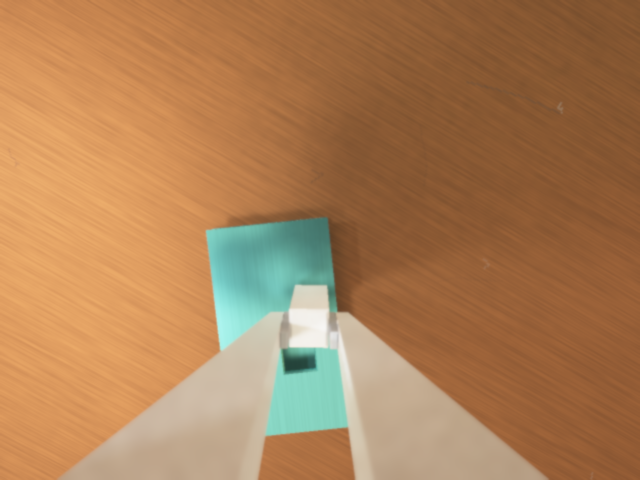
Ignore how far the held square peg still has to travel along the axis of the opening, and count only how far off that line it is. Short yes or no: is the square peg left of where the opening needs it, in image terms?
No
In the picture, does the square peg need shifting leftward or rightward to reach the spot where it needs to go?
It needs shifting leftward.
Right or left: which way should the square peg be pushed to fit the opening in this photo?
It should be pushed to the left.
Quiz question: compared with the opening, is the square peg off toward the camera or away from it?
Toward it
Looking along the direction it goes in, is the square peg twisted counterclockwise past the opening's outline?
No.
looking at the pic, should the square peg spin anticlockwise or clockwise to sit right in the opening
anticlockwise
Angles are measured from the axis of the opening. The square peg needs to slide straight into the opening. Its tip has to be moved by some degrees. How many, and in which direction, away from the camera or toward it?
3 degrees, away from the camera.
